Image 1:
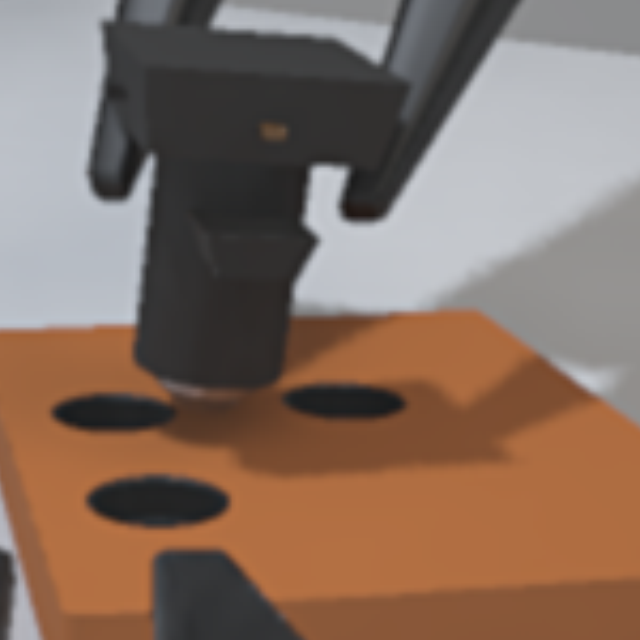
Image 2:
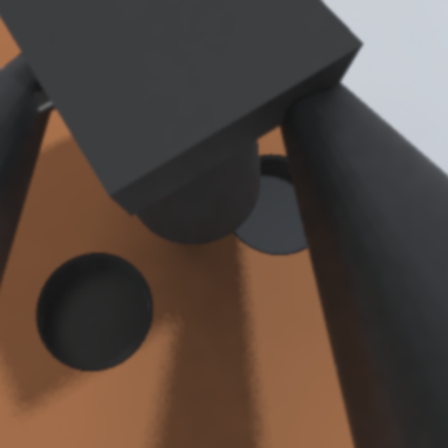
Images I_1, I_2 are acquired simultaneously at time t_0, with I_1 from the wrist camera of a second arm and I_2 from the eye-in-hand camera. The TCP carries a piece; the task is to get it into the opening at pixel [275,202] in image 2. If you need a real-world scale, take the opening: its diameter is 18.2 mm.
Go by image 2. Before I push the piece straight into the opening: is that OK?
No. Swing the piece's top 6° right, pivoting on its tip. Move the piece 14.0 mm right and 2.9 mm away from the camera. Then push it straight in.

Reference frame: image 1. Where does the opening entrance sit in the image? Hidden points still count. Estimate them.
(113, 412)

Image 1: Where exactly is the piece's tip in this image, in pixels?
(202, 401)

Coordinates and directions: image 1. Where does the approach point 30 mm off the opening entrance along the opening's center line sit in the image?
(113, 222)

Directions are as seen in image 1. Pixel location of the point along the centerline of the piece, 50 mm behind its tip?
(244, 72)

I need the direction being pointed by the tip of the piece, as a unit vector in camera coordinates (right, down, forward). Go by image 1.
[-0.09, 0.93, 0.35]

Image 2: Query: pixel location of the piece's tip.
(196, 197)

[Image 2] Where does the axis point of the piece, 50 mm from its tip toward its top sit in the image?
(165, 29)

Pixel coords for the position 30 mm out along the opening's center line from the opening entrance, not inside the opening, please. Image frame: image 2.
(293, 116)

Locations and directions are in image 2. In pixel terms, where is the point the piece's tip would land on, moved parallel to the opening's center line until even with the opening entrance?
(196, 205)

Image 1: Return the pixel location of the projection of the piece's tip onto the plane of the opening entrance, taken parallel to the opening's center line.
(202, 422)

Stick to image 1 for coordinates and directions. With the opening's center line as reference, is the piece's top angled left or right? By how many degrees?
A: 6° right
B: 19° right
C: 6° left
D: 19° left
A

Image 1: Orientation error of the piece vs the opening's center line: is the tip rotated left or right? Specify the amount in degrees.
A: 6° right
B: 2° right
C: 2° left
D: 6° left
D
